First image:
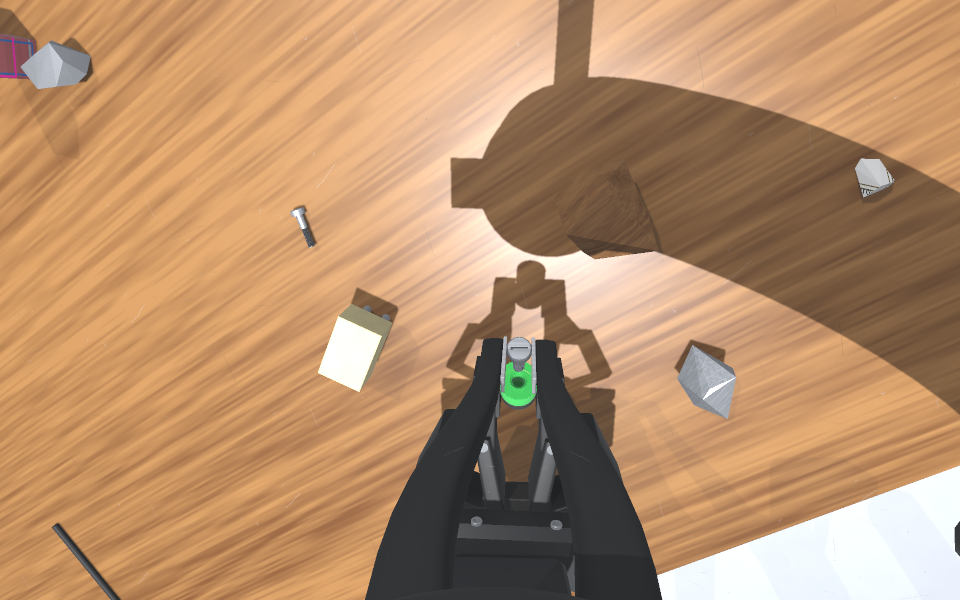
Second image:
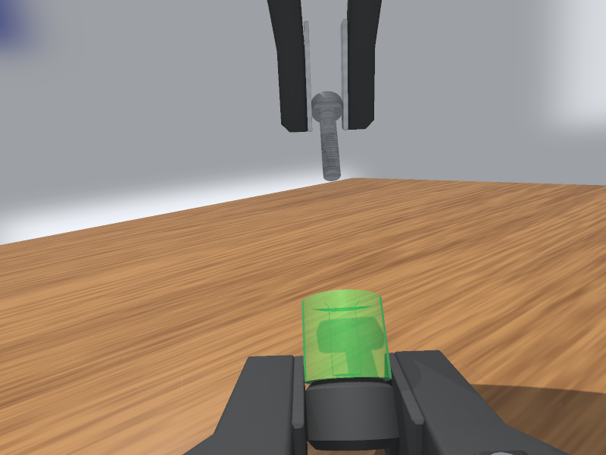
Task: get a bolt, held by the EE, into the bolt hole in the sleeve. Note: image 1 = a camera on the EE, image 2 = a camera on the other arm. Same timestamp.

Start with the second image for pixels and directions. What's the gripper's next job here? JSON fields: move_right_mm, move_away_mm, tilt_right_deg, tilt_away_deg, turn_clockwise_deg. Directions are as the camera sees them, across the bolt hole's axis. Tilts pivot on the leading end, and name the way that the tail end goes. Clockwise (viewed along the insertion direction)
{"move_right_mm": 0.0, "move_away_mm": 1.4, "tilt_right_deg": 0, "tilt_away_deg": 0, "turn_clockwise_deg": 0}
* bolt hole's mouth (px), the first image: (518,379)
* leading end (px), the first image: (518,366)
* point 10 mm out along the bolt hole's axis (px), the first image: (518,374)
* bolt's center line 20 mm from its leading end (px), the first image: (519,350)
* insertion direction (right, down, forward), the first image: [0.06, 0.35, 0.93]
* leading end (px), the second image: (332,176)
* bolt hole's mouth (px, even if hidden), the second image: (341,301)
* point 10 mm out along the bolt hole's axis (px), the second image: (337,252)
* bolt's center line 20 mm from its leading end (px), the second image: (326,108)
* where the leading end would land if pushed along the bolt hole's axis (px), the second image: (341,299)
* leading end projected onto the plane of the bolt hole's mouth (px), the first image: (518,383)
